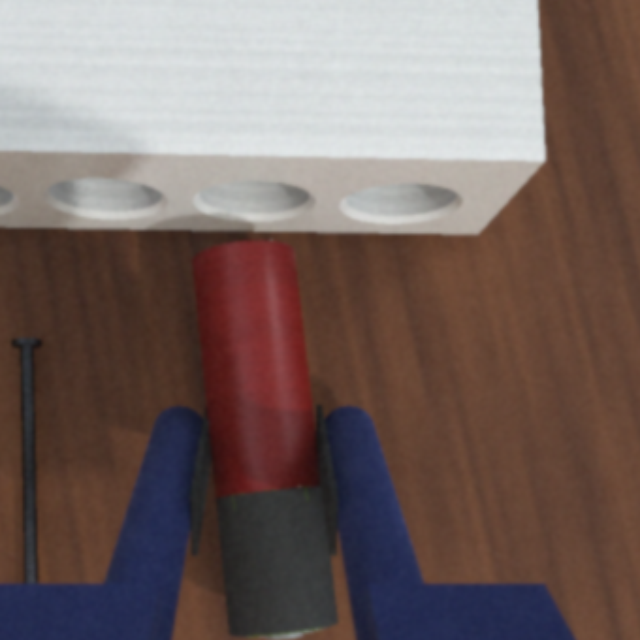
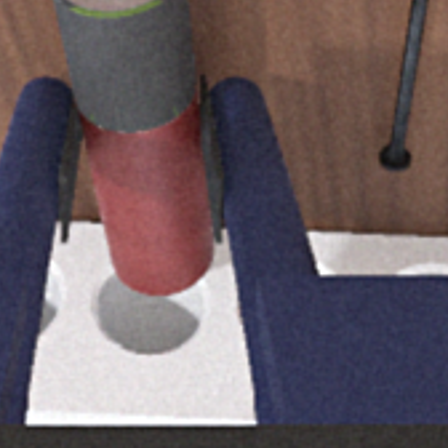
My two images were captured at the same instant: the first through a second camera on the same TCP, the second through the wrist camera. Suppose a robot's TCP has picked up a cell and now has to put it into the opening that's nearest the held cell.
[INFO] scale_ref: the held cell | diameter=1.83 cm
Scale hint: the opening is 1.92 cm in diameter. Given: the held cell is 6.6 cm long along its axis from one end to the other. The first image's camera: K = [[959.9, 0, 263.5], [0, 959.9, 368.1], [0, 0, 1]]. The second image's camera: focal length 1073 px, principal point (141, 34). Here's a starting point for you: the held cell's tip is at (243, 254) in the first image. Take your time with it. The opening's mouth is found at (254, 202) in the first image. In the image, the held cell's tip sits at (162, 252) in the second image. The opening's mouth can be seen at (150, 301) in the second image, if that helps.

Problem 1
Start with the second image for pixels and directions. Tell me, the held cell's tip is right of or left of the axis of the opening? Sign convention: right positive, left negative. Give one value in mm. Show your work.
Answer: Tip at (162, 252), opening at (150, 301)
Gap along the axis ≈ 8.0 mm
Pushed straight in, it lands at (161, 279)
Its miss has a component of 10.9 px right
Scale that way ≈ 5.59 px/mm
Offset = 10.9 / 5.59 = 1.9 mm
=> 1.9
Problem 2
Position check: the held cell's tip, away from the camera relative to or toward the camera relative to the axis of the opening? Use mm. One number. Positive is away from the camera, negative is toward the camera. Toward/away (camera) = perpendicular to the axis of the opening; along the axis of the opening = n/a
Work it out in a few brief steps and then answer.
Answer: The second image: tip at (162, 252), opening at (150, 301)
The first image: tip at (243, 254), opening at (254, 202)
Let g be the gap along the axis, d the offset away from the second image's camera, and s the offset to the right in the second image
s ≈ 1.9 mm
In the second image it looks 8.3 mm out along the axis: 0.55 g + 0.84 d - 0.01 s = 8.3
In the first image it looks 9.1 mm out along the axis: 0.95 g + 0.32 d = 9.1
Solving: g = 8.0 mm, d = 4.7 mm
=> 4.7
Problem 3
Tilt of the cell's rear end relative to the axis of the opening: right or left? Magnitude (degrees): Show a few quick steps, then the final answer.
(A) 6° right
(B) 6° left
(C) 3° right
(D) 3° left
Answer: Tip at (162, 252)
50 mm back along its center line: (129, 49)
If it were straight, that would be at (167, 45)
The difference has a component of 37.7 px left
At about 6.97 px/mm, that's 37.7 / 6.97 = 5.4 mm
Its rear end leans asin(5.4 / 50) = 6° that way, so its tip points right
=> B
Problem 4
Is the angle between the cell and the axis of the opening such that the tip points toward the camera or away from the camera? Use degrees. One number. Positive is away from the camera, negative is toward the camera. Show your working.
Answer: If it were straight, the cell would be seen about 36° from end-on
It's seen about 35° from end-on
Its rear end leans 36 - 35 = 1° toward the camera, so its tip points away from the camera
=> 1
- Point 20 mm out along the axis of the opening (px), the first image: (254, 314)
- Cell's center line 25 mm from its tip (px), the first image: (258, 393)
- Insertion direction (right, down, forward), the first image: [0.00, -0.99, 0.16]
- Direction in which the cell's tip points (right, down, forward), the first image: [-0.11, -0.98, 0.17]
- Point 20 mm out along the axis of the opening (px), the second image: (151, 232)
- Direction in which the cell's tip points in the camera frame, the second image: [0.11, 0.72, 0.68]
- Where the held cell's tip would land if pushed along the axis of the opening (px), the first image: (243, 211)
